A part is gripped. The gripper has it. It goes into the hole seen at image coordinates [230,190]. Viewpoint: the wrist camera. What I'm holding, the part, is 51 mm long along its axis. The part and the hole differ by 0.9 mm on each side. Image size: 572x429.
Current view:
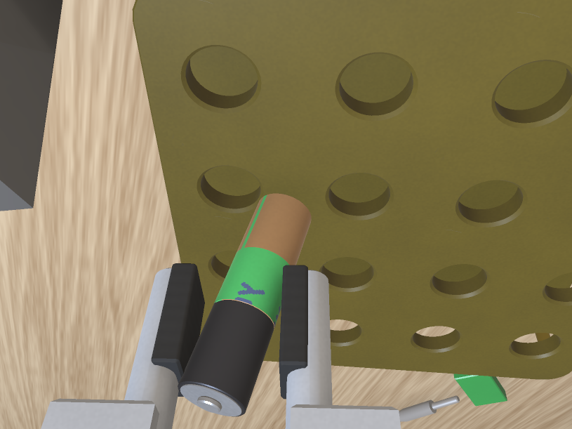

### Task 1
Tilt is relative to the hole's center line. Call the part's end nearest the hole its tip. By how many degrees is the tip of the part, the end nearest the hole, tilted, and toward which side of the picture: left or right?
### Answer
13° to the right

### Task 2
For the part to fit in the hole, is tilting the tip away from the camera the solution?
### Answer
Yes

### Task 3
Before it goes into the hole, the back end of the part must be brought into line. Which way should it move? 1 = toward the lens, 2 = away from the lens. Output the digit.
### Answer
1

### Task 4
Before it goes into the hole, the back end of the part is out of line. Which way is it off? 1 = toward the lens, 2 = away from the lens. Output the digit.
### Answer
2

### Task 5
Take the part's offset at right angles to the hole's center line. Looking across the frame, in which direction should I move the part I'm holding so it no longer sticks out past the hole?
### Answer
To the left.

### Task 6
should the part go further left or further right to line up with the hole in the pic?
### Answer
further left

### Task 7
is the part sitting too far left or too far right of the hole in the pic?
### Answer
too far right
